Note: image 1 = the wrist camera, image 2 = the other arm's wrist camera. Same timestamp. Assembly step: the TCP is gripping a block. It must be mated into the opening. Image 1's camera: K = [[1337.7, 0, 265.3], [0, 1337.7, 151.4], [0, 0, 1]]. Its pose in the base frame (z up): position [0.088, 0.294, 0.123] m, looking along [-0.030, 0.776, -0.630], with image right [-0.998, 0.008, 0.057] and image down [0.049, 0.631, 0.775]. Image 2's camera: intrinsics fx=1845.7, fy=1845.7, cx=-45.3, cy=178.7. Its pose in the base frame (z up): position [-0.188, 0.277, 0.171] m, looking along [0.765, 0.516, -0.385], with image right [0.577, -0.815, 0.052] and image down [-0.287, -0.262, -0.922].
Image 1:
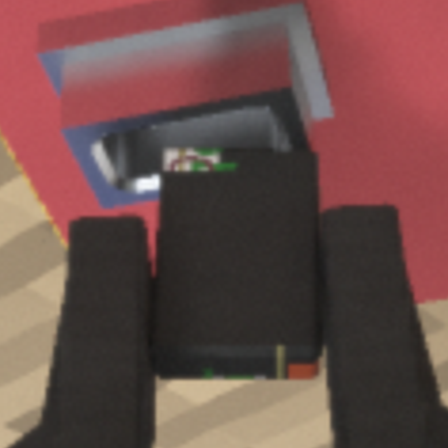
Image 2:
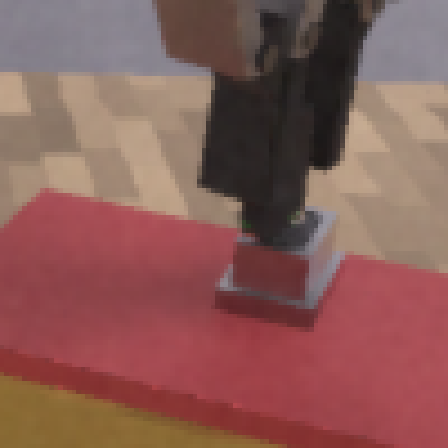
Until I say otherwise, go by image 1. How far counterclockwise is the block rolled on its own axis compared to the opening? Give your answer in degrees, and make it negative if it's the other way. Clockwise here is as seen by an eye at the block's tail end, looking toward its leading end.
-12
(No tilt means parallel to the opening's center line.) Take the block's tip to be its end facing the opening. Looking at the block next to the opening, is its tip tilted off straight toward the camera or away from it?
Its tip is tilted off toward the camera.
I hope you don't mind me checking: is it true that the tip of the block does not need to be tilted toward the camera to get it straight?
Yes
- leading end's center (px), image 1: x=241, y=162
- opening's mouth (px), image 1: x=192, y=151
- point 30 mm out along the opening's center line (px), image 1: x=200, y=435
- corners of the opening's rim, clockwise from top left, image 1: x=96, y=142, x=269, y=110, x=285, y=159, x=120, y=189
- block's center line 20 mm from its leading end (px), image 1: x=235, y=349
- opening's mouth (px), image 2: x=288, y=226
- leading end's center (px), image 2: x=271, y=229
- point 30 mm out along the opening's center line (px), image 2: x=310, y=65
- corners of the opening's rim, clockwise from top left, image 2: x=279, y=205, x=320, y=214, x=298, y=248, x=254, y=239
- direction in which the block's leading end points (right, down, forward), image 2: [-0.04, 0.95, 0.30]
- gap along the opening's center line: 1 mm
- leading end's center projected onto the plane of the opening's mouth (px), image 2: x=270, y=232
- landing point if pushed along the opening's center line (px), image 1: x=240, y=156
